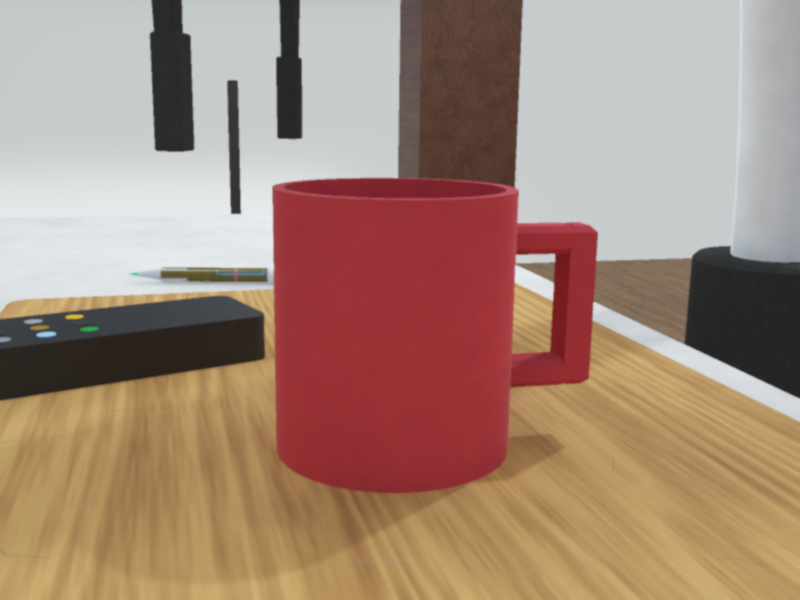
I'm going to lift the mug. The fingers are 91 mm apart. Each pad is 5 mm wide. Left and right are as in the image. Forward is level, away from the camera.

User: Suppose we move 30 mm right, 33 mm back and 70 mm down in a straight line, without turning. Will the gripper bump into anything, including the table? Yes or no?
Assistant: Yes
